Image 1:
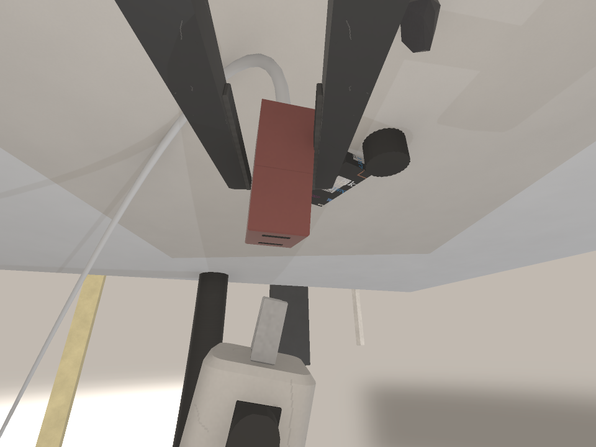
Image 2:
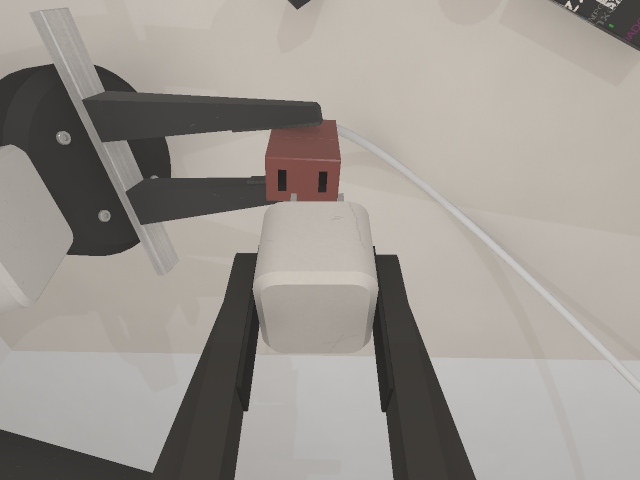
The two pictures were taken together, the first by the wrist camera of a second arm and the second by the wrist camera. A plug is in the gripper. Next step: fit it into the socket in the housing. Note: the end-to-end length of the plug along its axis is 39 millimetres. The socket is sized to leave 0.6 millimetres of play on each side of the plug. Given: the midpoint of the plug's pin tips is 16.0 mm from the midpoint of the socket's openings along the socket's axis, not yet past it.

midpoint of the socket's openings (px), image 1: (273, 240)
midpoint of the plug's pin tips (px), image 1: (274, 298)
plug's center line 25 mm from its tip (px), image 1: (252, 395)
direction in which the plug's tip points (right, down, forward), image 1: [0.21, -0.94, 0.26]
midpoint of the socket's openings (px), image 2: (302, 181)
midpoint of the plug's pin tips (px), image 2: (317, 201)
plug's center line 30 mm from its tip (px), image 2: (316, 287)
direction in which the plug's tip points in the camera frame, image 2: [0.00, -0.69, 0.72]
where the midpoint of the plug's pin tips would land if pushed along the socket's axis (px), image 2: (317, 175)
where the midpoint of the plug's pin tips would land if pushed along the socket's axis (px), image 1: (279, 243)
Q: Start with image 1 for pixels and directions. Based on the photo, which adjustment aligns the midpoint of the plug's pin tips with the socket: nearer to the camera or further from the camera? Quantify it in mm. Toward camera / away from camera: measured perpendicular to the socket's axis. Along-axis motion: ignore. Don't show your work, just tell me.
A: nearer, 4.8 mm
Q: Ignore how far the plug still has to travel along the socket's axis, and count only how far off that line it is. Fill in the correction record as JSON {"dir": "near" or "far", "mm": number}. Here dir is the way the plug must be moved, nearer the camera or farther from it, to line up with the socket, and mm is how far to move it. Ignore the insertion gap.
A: {"dir": "near", "mm": 4.8}
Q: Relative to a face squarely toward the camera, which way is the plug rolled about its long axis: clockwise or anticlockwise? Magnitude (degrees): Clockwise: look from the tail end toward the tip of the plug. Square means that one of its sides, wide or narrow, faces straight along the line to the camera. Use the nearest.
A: clockwise, 5 deg
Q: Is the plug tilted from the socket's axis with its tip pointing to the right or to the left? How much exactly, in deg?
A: right, 8 deg
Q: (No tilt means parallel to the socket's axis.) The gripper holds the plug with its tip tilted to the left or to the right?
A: The tip is tilted to the right.
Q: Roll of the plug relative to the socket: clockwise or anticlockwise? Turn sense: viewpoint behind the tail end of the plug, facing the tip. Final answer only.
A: anticlockwise
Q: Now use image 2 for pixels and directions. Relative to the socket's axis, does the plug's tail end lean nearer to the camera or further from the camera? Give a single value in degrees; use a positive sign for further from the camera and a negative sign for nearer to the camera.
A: +8
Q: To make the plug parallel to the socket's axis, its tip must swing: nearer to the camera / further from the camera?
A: further
